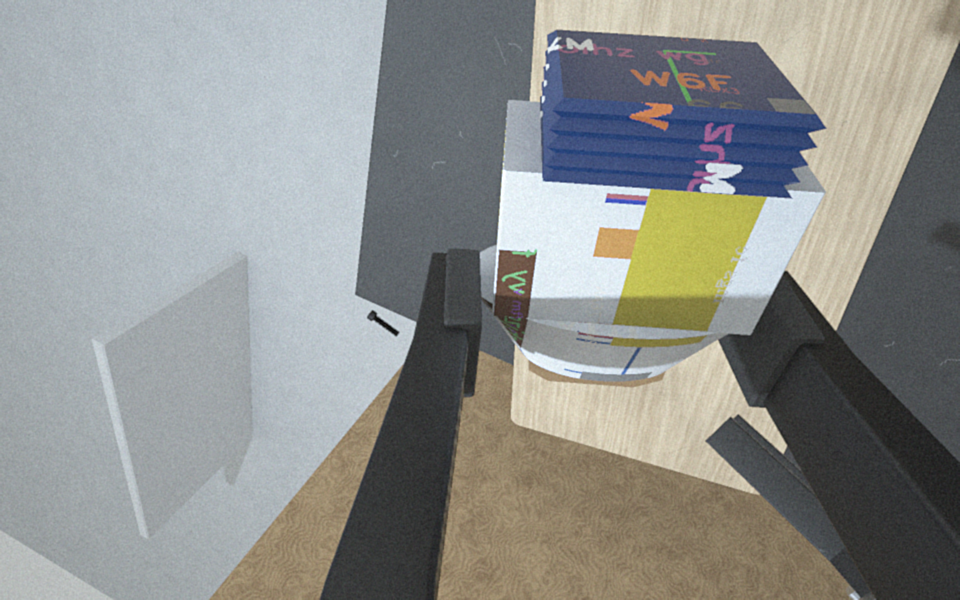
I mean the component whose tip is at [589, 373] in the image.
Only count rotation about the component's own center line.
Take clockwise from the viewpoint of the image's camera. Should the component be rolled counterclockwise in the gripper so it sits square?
Yes

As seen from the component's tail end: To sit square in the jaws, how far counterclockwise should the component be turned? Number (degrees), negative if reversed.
4.5

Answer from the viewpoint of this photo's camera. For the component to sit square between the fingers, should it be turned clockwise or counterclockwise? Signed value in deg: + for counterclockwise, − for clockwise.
4.5
